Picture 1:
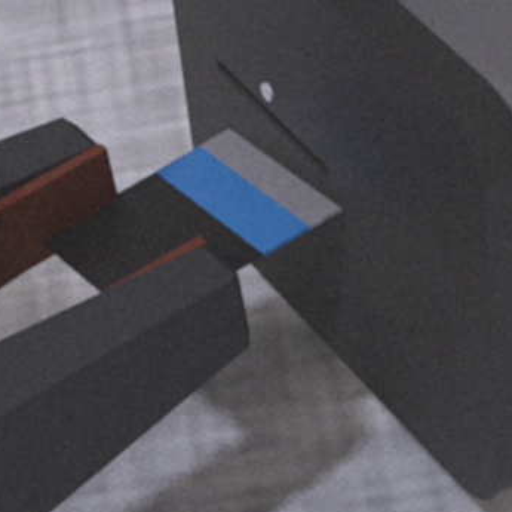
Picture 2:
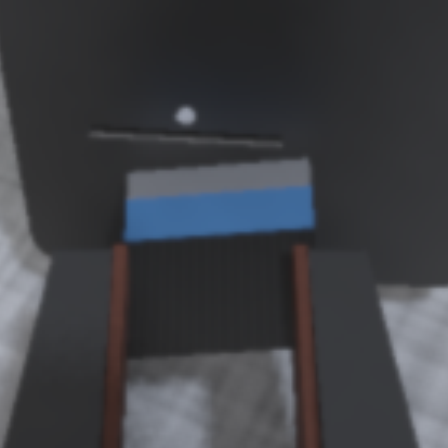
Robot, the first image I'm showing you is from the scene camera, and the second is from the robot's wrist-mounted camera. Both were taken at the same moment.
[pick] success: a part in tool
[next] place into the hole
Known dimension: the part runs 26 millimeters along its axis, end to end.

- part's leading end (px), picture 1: (283, 168)
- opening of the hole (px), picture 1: (271, 117)
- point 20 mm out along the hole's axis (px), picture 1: (112, 192)
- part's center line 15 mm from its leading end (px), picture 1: (169, 234)
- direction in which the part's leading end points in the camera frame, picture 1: [0.83, -0.50, 0.23]
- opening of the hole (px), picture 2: (185, 136)
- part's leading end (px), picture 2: (218, 167)
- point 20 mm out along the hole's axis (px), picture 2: (173, 271)
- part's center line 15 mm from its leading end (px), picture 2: (219, 271)
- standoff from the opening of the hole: 1.3 mm
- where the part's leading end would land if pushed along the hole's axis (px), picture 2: (218, 158)
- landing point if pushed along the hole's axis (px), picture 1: (294, 163)

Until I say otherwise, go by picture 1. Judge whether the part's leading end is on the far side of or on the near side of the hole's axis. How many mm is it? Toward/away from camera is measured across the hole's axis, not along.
0.4 mm to the near side

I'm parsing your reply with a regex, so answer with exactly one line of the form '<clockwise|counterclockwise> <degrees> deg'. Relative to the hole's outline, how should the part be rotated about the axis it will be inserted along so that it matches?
clockwise 8 deg

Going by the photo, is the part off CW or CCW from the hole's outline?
It's off 8° CCW.

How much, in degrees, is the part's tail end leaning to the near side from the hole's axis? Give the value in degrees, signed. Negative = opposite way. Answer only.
0

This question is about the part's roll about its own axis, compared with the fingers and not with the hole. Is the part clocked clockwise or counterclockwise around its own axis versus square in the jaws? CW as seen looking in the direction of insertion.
counterclockwise

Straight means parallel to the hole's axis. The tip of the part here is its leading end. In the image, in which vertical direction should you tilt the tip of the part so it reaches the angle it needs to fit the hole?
Down

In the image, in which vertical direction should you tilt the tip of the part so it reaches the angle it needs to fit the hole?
Down

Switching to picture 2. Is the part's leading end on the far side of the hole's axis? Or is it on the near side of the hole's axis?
far side

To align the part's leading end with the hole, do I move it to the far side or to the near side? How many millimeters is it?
3.6 mm to the near side
